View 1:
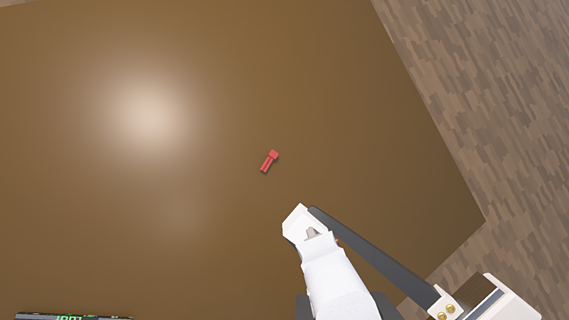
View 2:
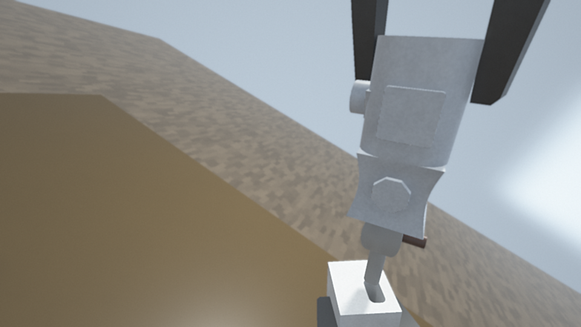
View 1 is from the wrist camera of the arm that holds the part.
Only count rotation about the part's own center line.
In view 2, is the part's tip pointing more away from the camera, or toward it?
away
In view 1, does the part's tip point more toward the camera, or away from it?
away
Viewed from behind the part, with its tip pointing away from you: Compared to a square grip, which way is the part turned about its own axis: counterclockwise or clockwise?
counterclockwise
